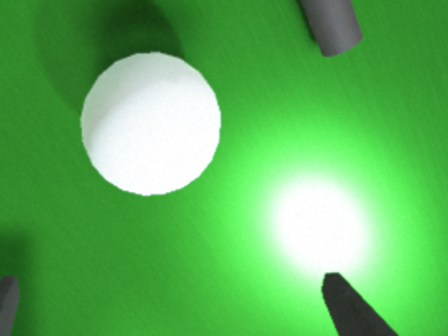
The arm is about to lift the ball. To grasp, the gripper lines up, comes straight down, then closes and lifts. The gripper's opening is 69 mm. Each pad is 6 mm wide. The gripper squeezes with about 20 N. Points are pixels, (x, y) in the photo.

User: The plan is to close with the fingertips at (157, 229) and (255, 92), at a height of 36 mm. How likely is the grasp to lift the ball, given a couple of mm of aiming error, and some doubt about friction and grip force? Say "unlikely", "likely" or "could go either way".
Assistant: unlikely
